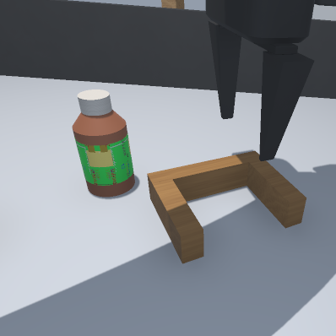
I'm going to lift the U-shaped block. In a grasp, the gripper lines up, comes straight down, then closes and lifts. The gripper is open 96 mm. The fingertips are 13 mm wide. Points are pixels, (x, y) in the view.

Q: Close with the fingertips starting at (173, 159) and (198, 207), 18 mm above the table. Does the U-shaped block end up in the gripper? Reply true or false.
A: true
